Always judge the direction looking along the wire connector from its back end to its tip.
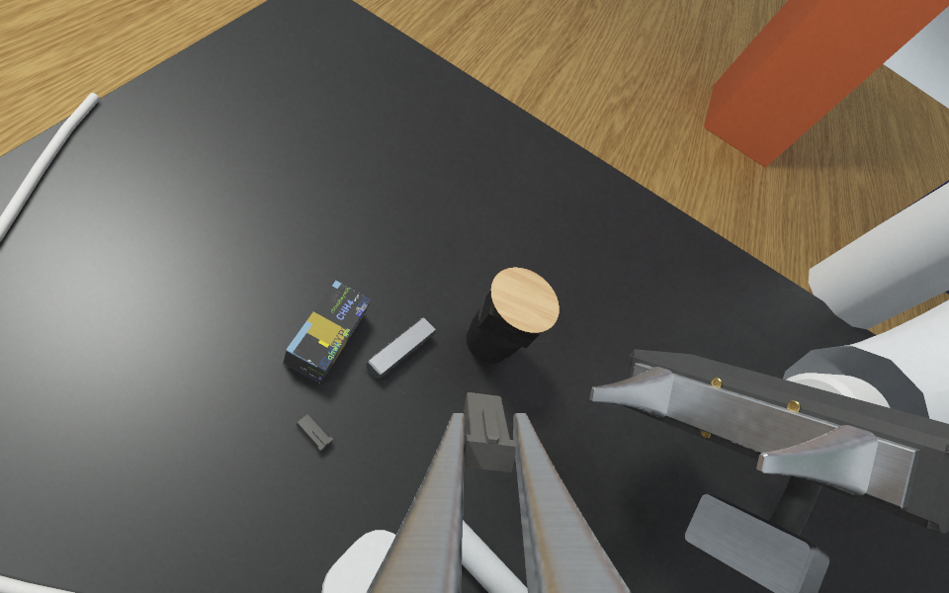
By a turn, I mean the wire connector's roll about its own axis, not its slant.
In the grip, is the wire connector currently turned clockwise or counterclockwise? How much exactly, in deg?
10° clockwise
